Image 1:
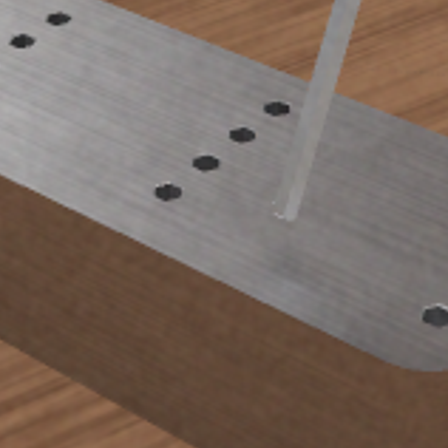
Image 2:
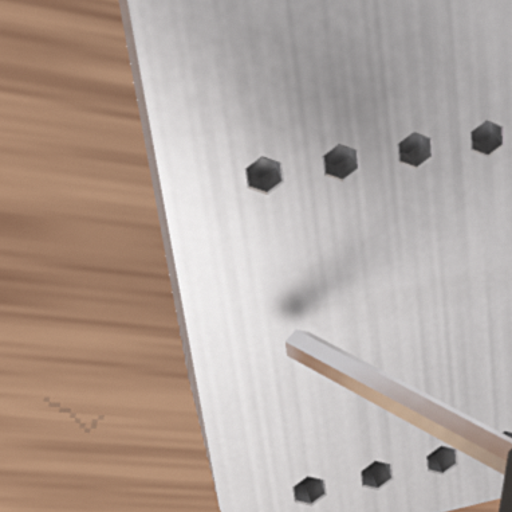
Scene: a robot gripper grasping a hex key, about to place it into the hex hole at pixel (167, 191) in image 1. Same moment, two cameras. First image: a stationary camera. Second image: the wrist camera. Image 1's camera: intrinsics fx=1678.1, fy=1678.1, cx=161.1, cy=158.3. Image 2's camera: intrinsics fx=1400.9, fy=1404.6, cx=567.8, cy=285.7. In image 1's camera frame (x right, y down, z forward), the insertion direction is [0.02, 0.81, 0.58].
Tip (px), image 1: [283, 215]
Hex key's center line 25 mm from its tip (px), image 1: [338, 31]
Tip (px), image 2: [296, 342]
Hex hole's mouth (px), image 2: [264, 175]
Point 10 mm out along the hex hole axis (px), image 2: [280, 211]
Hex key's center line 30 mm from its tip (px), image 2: [478, 440]
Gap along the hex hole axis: 4 mm
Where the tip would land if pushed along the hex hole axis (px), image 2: [289, 325]
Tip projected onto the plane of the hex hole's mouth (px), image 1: [282, 242]
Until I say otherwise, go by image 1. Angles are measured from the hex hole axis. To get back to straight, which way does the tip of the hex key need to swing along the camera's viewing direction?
Away from the camera
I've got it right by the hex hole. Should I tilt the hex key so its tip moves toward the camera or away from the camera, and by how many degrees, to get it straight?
Tip away from the camera, 22°
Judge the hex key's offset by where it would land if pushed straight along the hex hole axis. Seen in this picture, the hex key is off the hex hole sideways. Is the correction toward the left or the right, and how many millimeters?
Toward the left, 15 mm
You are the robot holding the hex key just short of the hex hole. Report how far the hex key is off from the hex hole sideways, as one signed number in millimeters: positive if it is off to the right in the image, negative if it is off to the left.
+15 mm
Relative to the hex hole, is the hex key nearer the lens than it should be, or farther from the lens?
Nearer
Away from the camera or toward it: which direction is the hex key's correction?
Away from the camera.
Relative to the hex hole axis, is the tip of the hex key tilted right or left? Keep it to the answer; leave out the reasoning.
Left
